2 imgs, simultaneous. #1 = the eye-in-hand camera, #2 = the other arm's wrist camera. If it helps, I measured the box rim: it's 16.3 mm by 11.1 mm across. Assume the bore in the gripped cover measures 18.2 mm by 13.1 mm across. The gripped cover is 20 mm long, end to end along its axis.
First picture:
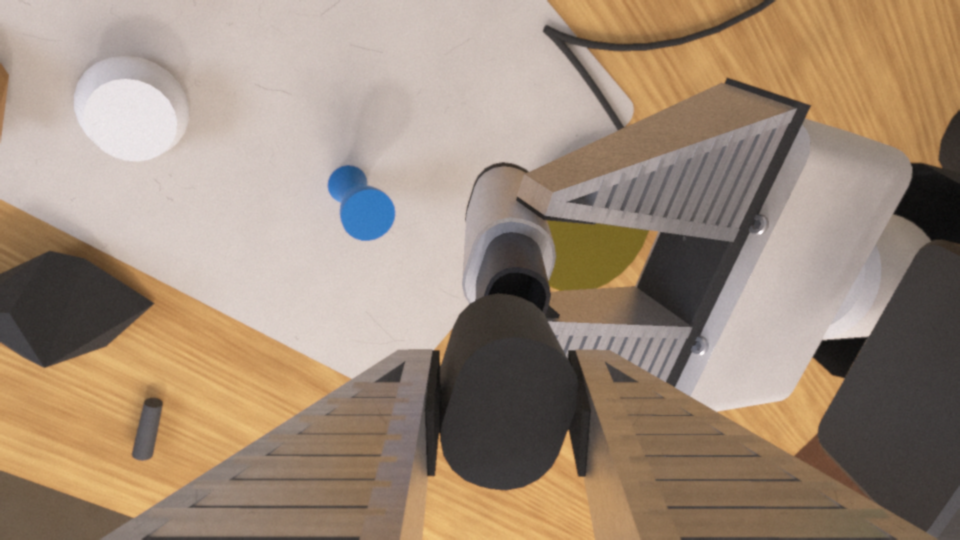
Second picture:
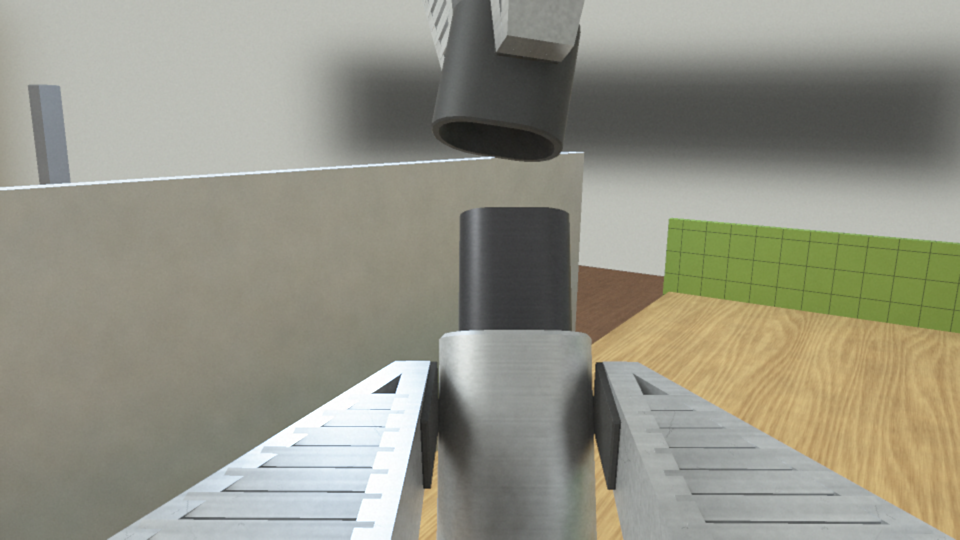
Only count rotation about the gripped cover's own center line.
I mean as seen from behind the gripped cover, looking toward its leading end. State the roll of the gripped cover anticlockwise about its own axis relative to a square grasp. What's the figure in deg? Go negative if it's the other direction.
-17
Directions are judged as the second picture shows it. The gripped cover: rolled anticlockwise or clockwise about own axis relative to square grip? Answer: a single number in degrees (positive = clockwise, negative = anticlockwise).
-17
